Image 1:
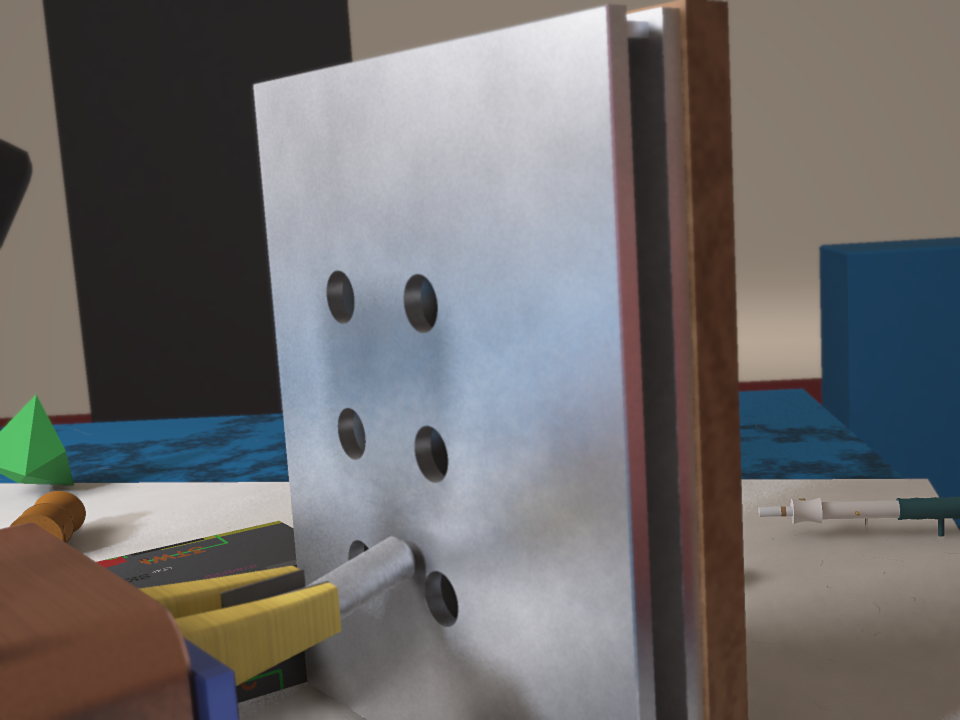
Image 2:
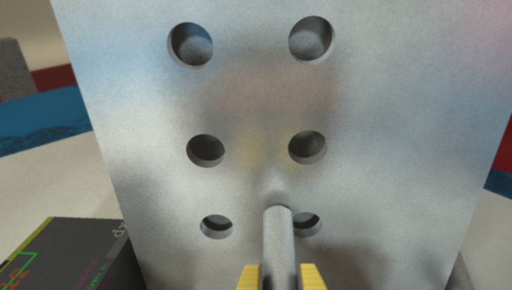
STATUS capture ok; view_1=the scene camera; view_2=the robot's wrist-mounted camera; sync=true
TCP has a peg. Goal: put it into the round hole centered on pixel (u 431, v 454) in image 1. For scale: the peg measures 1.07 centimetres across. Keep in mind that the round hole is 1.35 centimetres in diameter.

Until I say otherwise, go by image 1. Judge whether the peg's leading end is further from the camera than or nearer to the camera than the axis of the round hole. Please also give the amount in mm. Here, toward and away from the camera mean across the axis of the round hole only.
18 mm further
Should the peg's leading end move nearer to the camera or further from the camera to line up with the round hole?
Nearer
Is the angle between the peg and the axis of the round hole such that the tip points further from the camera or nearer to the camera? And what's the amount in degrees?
6° nearer
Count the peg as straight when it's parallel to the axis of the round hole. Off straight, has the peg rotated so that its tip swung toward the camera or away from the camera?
Toward the camera
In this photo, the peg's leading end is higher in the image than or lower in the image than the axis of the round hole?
Lower
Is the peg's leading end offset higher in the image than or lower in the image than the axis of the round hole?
Lower
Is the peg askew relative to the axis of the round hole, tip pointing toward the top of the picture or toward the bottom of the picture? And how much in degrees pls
14° up
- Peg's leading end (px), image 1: [404, 554]
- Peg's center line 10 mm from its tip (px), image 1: [371, 574]
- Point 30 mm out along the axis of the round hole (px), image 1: [317, 481]
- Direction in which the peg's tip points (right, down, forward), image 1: [0.75, -0.39, 0.53]
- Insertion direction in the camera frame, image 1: [0.79, -0.14, 0.60]
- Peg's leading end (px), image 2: [277, 212]
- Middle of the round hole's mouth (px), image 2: [307, 148]
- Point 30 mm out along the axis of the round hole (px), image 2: [322, 206]
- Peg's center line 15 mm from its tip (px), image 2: [279, 249]
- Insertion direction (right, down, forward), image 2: [0.02, -0.48, 0.88]
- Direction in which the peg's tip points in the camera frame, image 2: [0.02, -0.69, 0.72]
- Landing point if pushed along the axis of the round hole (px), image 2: [277, 207]
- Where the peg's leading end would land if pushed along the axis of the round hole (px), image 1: [412, 551]
